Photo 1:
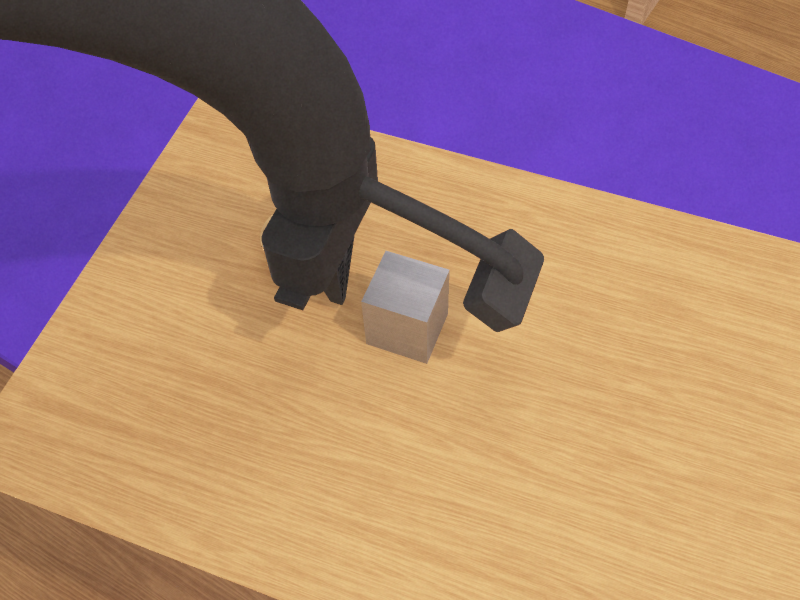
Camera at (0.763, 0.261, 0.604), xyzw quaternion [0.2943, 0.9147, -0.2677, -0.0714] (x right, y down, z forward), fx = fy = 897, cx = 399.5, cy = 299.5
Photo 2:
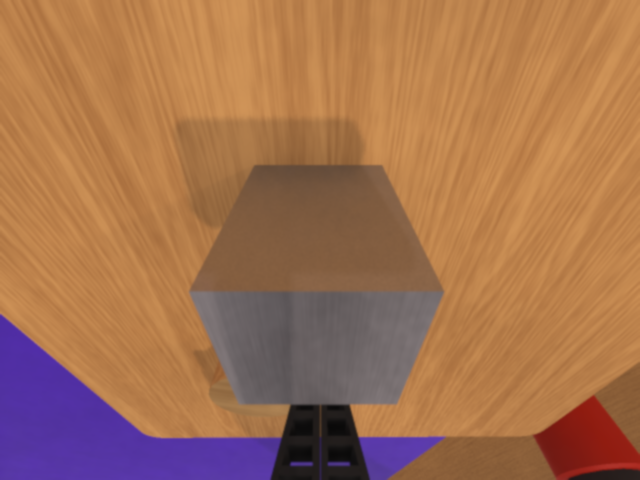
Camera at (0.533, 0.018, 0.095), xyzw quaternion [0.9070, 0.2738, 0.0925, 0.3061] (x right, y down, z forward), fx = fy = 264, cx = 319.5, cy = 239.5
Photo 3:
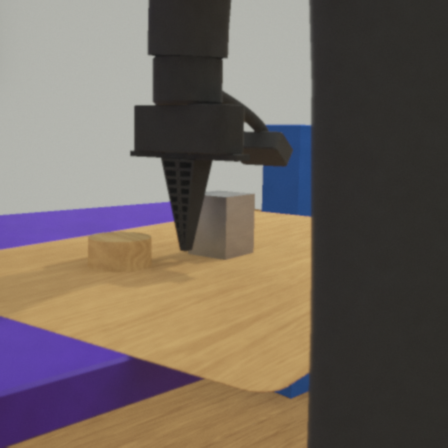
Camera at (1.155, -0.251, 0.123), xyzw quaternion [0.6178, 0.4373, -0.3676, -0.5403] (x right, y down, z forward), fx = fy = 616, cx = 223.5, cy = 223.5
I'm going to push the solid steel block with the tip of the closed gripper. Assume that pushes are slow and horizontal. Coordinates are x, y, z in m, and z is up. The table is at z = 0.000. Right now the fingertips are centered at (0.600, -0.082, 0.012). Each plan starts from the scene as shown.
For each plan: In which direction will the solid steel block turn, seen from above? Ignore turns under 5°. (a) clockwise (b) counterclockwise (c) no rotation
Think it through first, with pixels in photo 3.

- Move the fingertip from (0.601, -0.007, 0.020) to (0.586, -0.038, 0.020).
Center of mass: (221, 223)
Path: (258, 238) to (223, 236)
Looking along the push, its line passes 0.018 m left of the center of mass.
Pushing on the left turns it clockwise.
Answer: a

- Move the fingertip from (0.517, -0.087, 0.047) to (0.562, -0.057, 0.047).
Center of mass: (221, 223)
Path: (159, 203) to (198, 207)
Looking along the push, its line passes 0.016 m right of the center of mass.
Pushing on the right turns it counterclockwise.
Answer: b

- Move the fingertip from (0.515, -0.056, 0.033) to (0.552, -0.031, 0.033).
Center of mass: (221, 223)
Path: (186, 215) to (219, 219)
Looking along the push, its line passes 0.011 m left of the center of mass.
Pushing on the left turns it clockwise.
Answer: a

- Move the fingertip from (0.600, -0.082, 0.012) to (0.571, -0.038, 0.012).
Center of mass: (221, 223)
Path: (186, 250) to (218, 243)
Looking along the push, its line passes 0.001 m right of the center of mass.
That leaves almost no lever to turn it.
Answer: c

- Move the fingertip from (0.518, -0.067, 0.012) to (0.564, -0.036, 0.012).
Center of mass: (221, 223)
Path: (177, 235) to (218, 241)
The line of the push goes through the center of mass.
That leaves almost no lever to turn it.
Answer: c

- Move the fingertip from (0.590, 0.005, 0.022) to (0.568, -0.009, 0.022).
Center of mass: (221, 223)
Path: (264, 234) to (243, 231)
Looking along the push, its line passes 0.020 m right of the center of mass.
Pushing on the right turns it counterclockwise.
Answer: b

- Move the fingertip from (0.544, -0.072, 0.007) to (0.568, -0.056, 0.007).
Center of mass: (221, 223)
Path: (179, 244) to (201, 247)
Looking along the push, its line passes 0.018 m right of the center of mass.
Pushing on the right turns it counterclockwise.
Answer: b

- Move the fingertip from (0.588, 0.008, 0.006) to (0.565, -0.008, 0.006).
Center of mass: (221, 223)
Path: (266, 249) to (243, 245)
Looking along the push, its line passes 0.024 m right of the center of mass.
Pushing on the right turns it counterclockwise.
Answer: b
